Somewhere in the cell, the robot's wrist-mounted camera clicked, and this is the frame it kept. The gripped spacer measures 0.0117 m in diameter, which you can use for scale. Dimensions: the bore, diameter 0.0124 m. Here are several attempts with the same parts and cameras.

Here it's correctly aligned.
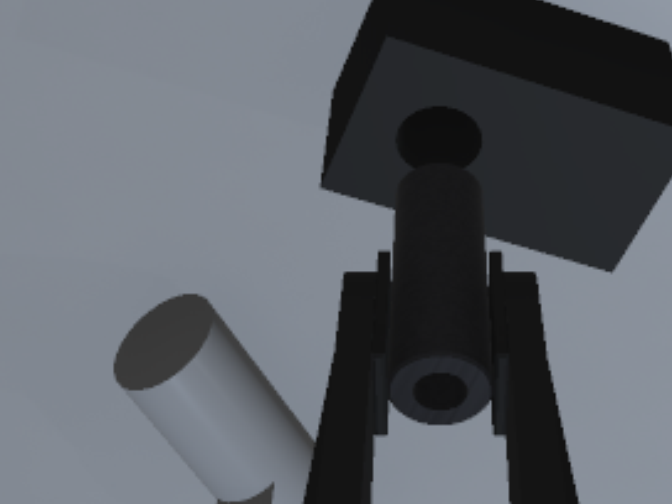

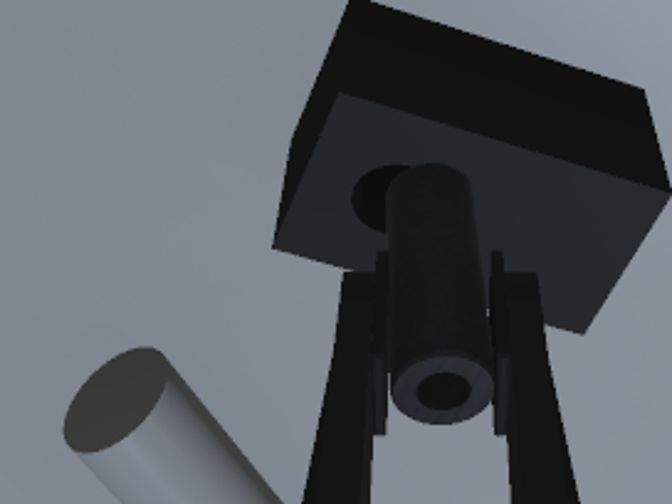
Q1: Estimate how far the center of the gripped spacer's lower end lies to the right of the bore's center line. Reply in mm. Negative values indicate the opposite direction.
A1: 4.4

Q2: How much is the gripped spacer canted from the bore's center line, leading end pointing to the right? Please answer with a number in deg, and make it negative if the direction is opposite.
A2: -3

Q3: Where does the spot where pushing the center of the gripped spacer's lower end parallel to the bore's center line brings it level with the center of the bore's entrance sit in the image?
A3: (429,194)

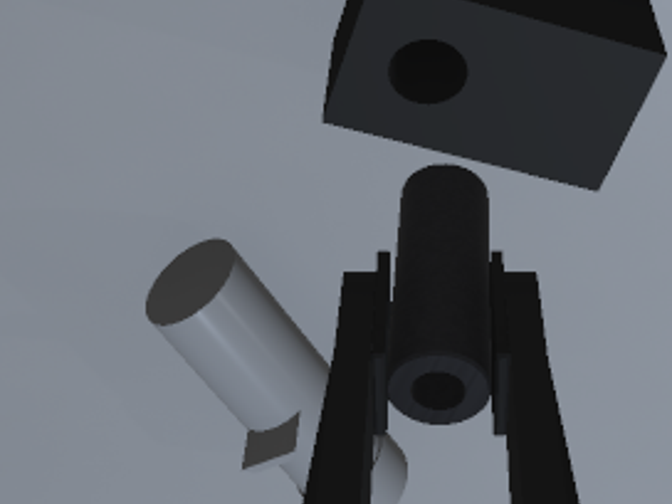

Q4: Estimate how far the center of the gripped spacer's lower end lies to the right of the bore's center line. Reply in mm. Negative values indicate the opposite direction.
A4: 2.4

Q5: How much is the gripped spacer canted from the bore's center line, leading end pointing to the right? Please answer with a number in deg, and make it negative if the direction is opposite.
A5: 2

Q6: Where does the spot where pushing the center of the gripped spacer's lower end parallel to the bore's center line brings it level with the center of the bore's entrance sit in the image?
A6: (443,76)

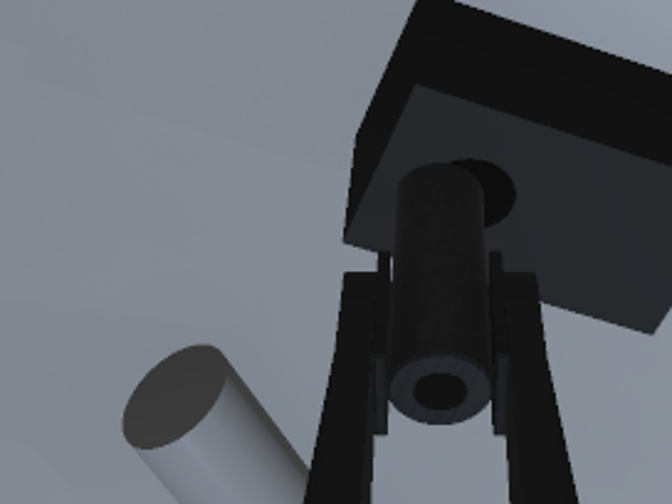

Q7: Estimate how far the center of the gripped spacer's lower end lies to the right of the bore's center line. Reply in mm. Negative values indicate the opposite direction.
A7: -4.1

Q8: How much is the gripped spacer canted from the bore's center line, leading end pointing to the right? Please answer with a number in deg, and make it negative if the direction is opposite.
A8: -1

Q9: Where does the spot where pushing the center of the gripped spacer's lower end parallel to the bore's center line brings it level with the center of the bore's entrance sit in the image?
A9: (439,195)

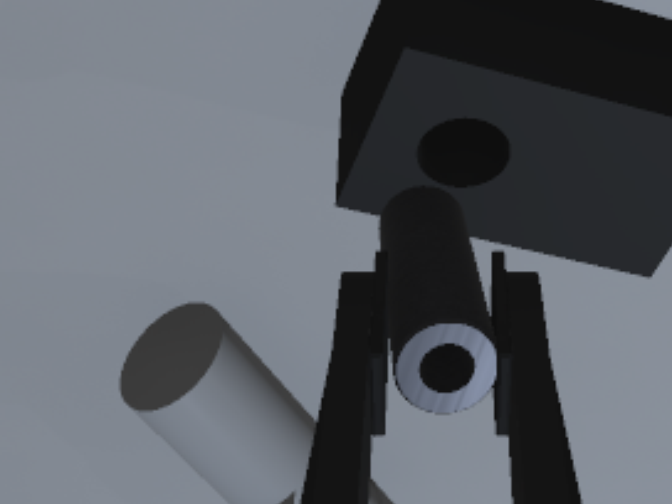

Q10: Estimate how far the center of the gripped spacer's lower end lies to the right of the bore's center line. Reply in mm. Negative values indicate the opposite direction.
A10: -6.0

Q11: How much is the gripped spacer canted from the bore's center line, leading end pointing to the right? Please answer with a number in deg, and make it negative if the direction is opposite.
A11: -5

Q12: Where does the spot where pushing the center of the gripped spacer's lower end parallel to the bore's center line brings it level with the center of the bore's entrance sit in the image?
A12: (421,214)
